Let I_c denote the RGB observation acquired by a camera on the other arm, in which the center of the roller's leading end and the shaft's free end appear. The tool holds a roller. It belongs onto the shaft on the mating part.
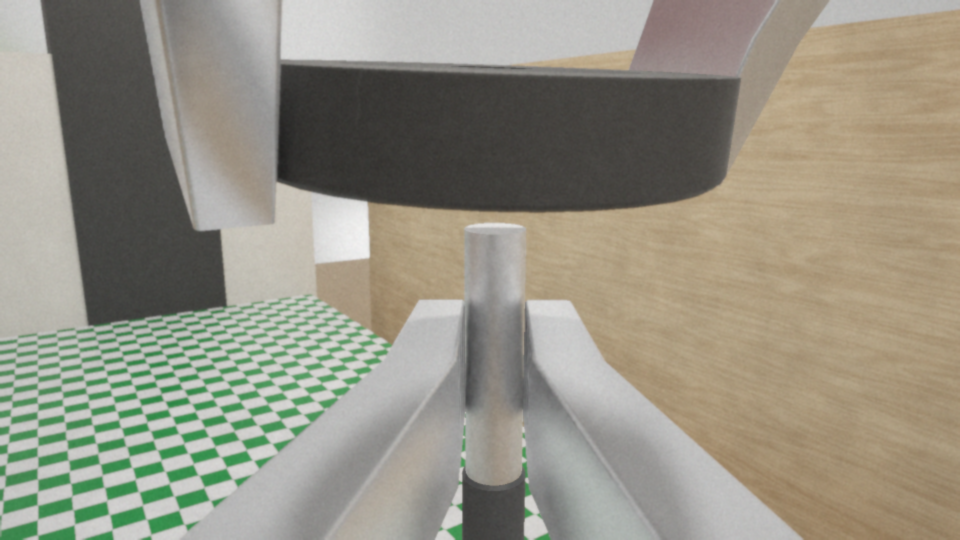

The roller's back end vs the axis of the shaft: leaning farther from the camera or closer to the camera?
closer

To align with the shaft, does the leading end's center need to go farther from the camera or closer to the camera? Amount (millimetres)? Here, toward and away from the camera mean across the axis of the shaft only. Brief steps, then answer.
Leading end at (488, 161), shaft at (495, 228)
Gap along the axis ≈ 11.4 mm
Pushed straight on, it lands at (487, 249)
Its miss has a component of 20.8 px closer to the camera
Scale that way ≈ 1.37 px/mm
Offset = 20.8 / 1.37 = 15.2 mm
Final answer: farther, 15.2 mm

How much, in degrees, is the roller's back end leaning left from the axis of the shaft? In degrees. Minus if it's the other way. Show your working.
Leading end at (488, 161)
10 mm back along its center line: (491, 79)
If it were straight, that would be at (488, 79)
The difference has a component of 2.5 px right
At about 8.17 px/mm, that's 2.5 / 8.17 = 0.3 mm
Its back end leans asin(0.3 / 10) = 2° that way, so its leading end points left
Final answer: -2

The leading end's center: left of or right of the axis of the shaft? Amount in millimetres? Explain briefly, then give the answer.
Leading end at (488, 161), shaft at (495, 228)
Gap along the axis ≈ 11.4 mm
Pushed straight on, it lands at (487, 249)
Its miss has a component of 7.1 px left
Scale that way ≈ 7.02 px/mm
Offset = 7.1 / 7.02 = 1.0 mm
Final answer: left, 1.0 mm
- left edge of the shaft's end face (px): (464, 228)
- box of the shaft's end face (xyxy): [464, 223, 526, 234]
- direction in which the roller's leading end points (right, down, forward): [-0.03, 0.95, 0.32]
